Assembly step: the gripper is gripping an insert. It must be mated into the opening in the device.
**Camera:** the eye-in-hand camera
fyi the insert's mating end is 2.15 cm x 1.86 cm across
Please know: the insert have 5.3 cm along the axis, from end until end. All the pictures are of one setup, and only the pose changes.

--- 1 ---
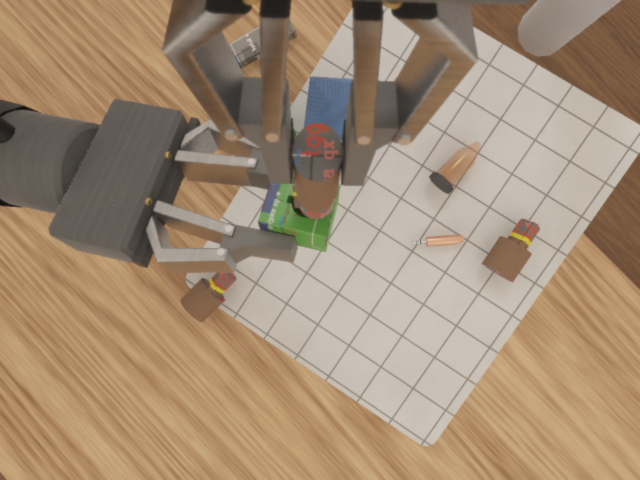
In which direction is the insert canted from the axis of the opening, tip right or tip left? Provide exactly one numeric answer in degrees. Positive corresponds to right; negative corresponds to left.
-0.5
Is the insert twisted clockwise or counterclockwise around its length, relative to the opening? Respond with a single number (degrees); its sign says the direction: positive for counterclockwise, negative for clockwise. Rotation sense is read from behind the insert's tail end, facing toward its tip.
12.0
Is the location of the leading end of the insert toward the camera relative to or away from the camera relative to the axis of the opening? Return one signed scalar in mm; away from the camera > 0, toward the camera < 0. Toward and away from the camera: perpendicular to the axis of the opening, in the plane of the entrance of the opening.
-3.6
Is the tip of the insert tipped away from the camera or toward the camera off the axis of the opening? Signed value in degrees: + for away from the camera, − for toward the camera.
-1.7

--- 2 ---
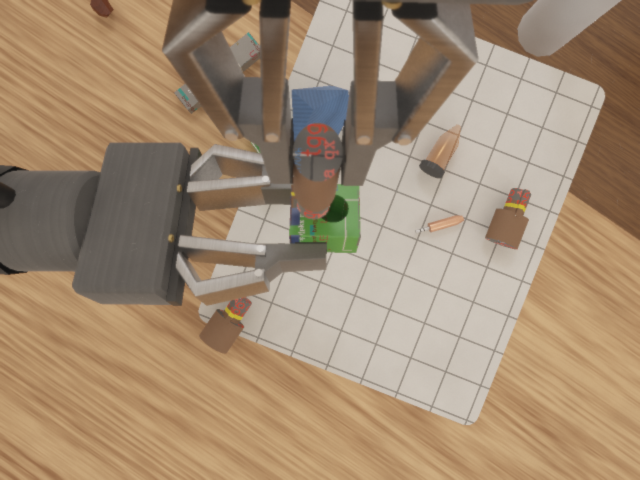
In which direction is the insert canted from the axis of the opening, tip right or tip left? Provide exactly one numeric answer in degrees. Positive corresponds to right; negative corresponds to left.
-2.0
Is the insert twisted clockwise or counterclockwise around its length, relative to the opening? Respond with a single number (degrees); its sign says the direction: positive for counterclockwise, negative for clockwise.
-0.5
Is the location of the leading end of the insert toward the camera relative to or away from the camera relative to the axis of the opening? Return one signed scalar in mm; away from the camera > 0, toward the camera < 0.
-2.9

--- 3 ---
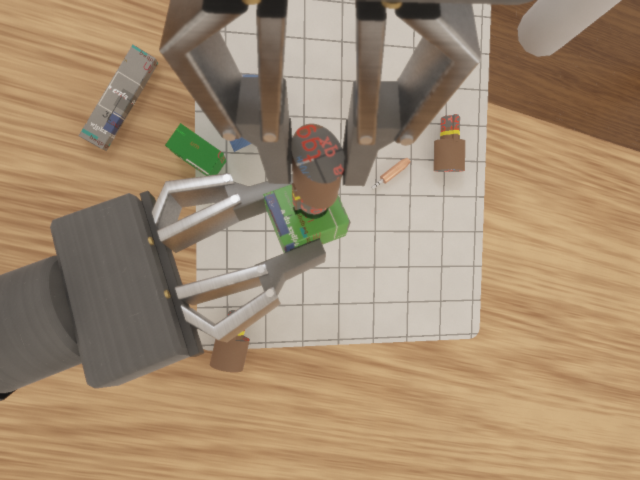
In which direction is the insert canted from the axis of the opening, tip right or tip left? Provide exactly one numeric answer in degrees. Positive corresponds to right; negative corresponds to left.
0.0
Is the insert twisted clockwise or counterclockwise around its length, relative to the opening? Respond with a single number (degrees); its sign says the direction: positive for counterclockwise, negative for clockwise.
0.0
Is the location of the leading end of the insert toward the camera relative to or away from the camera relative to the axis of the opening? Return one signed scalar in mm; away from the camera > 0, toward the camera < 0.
0.0
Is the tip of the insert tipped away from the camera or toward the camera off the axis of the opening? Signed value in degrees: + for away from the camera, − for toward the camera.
0.0

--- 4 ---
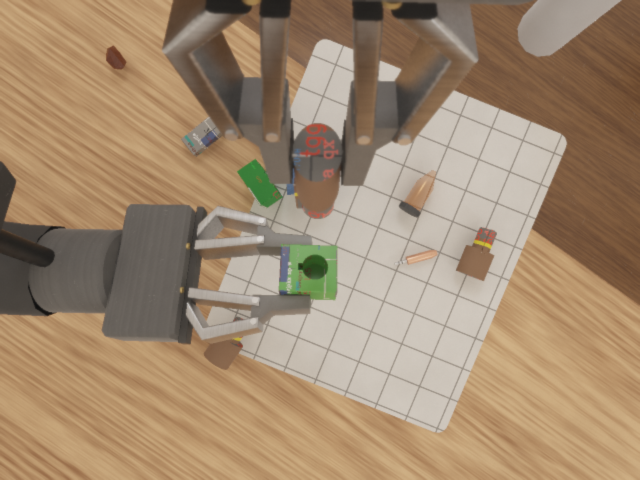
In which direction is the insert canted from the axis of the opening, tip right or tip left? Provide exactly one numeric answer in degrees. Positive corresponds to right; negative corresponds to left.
1.3
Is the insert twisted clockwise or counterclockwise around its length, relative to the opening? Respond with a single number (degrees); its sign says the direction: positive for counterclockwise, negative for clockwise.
0.0
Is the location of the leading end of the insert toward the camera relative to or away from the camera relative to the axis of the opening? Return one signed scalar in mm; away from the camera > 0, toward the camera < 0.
16.7
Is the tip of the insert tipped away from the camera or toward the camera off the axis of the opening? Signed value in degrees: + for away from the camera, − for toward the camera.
-1.6

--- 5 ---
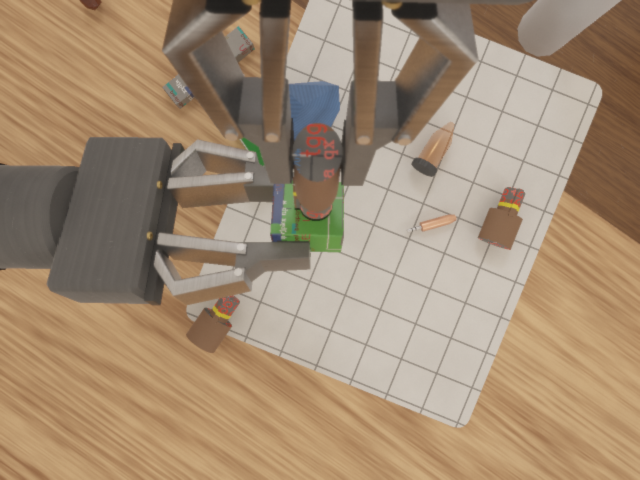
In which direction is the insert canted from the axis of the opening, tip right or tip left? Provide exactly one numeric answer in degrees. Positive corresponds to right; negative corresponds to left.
0.0
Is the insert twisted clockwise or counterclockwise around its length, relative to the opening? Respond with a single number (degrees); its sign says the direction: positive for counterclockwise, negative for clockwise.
0.0
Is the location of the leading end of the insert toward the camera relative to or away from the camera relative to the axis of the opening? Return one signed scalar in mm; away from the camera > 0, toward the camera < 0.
0.0
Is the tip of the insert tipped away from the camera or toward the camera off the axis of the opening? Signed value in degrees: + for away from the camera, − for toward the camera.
0.0

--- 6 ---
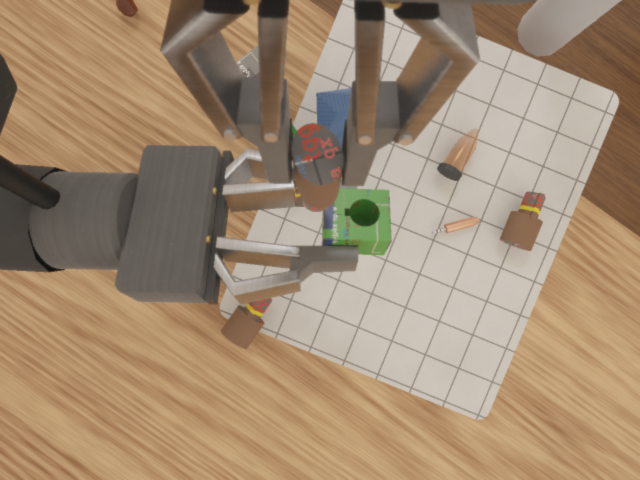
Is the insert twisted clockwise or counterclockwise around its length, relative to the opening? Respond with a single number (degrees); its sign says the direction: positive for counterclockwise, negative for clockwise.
17.7
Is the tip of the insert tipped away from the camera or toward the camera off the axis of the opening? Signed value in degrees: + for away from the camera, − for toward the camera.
5.7

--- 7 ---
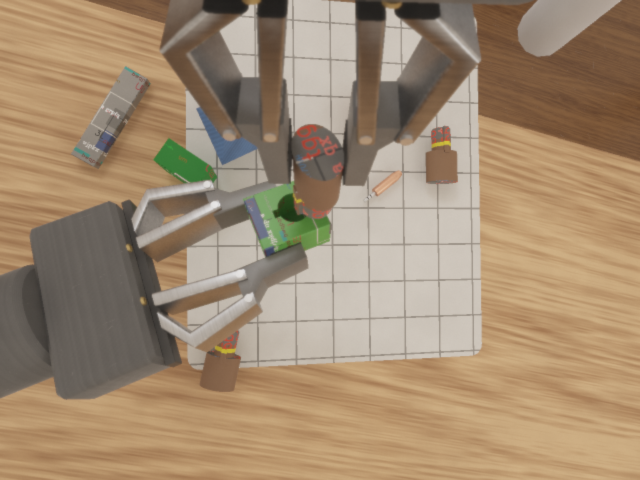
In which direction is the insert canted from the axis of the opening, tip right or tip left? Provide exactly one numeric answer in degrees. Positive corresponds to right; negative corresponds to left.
0.0
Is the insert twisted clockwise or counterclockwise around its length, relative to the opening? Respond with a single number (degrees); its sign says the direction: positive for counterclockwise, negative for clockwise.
-1.8
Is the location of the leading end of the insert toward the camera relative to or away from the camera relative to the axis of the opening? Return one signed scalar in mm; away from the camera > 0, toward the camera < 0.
-0.5
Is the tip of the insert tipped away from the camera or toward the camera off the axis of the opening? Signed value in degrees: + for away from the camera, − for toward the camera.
0.0

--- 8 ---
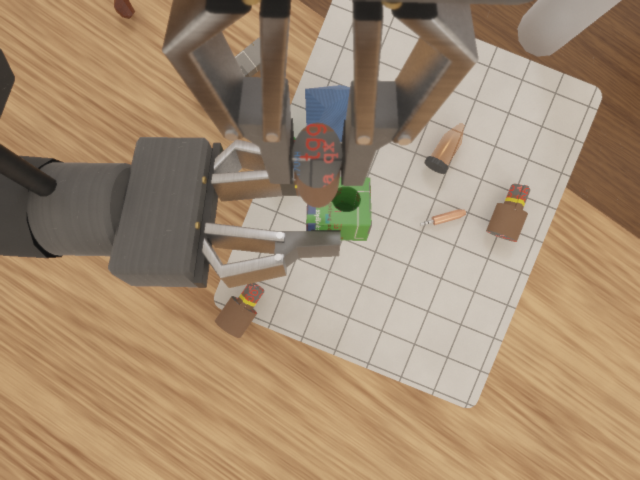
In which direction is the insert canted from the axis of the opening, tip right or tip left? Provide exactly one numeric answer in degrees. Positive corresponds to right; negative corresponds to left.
0.4
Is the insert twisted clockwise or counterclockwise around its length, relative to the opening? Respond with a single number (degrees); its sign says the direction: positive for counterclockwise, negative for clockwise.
0.0
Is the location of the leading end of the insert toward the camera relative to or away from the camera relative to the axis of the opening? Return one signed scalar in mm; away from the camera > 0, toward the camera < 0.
-11.5
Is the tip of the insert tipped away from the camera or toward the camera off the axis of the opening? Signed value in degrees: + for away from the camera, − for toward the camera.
10.2
